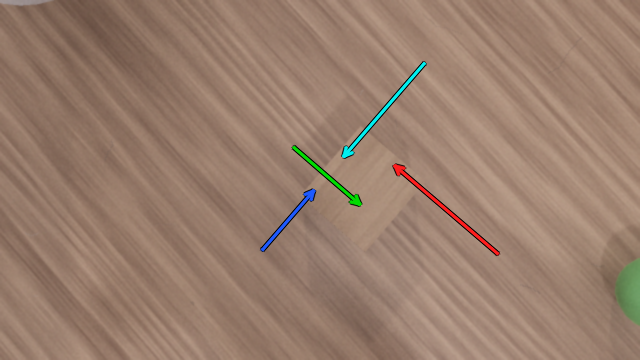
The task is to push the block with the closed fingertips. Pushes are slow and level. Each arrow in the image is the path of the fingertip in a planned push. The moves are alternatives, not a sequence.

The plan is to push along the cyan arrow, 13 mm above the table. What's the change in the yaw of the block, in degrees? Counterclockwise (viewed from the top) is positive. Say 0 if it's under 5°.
30

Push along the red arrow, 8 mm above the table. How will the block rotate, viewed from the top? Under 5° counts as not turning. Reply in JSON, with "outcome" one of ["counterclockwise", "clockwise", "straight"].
{"outcome": "counterclockwise"}

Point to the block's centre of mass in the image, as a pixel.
(360, 190)
